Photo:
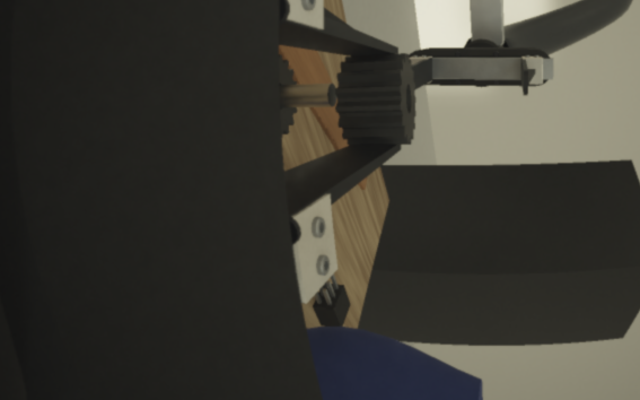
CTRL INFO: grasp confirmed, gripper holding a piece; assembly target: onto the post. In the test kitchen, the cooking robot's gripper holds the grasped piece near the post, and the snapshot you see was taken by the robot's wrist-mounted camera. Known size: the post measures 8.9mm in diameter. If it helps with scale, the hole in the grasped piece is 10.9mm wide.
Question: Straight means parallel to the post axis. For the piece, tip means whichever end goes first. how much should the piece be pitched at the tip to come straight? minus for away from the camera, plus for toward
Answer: -3°

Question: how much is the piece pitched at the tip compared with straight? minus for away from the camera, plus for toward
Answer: +3°

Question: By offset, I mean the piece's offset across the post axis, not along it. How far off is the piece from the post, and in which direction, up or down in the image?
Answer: 2.3 mm down

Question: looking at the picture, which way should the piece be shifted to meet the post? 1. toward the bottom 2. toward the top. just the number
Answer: 2

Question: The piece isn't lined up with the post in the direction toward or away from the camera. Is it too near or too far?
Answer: Too far
